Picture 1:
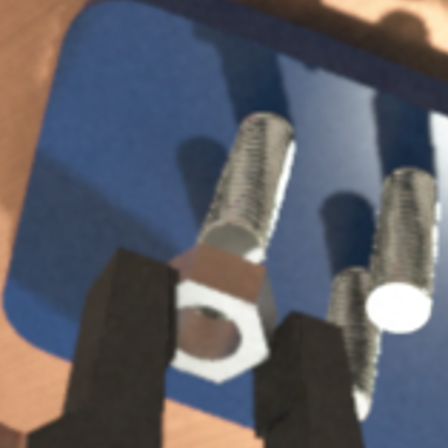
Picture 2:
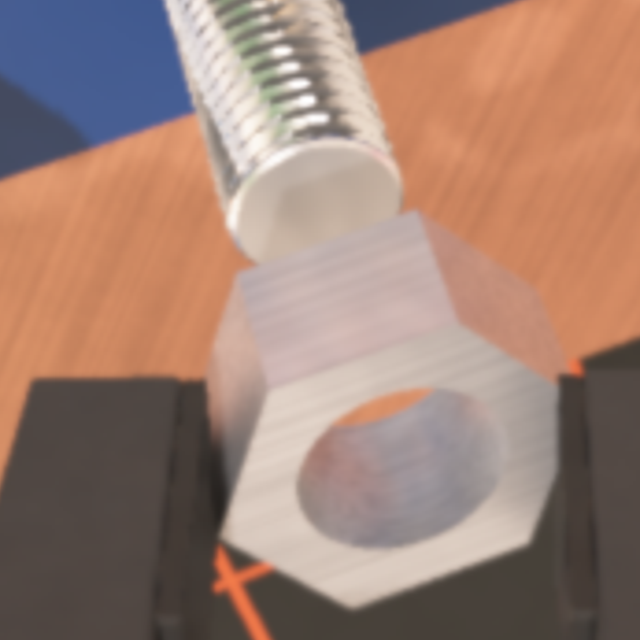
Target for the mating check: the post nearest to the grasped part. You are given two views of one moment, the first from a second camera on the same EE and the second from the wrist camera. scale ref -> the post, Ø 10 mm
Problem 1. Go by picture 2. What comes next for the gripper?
It's lined up and straight, so guide it straight on.
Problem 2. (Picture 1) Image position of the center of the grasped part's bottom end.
(217, 292)
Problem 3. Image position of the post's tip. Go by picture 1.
(232, 247)
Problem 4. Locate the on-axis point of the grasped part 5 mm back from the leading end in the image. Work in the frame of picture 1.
(209, 316)
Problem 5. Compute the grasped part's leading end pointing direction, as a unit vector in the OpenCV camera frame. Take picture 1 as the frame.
[0.22, -0.53, 0.82]
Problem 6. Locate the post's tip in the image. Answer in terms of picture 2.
(318, 212)
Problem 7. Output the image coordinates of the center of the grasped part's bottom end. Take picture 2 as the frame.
(364, 348)
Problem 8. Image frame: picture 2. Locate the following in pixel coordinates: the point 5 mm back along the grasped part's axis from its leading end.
(386, 418)
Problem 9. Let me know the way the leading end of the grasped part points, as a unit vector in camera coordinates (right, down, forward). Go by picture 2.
[-0.26, -0.50, 0.83]
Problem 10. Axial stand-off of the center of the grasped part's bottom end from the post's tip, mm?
11 mm
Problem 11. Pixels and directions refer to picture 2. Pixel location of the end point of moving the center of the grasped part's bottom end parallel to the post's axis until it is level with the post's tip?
(321, 213)
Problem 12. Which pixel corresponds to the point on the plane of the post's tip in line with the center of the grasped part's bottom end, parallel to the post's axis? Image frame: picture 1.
(231, 246)
